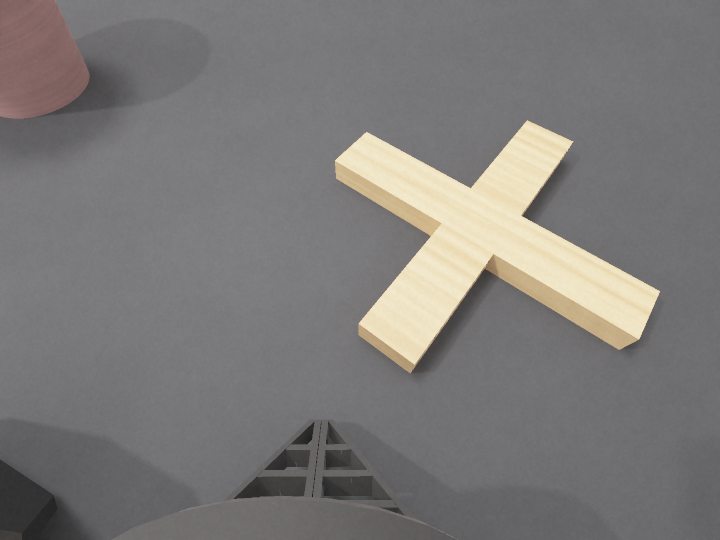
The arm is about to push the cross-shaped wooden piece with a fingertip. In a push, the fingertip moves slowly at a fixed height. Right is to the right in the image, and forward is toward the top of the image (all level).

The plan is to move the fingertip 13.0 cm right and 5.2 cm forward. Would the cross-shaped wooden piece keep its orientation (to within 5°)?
No.
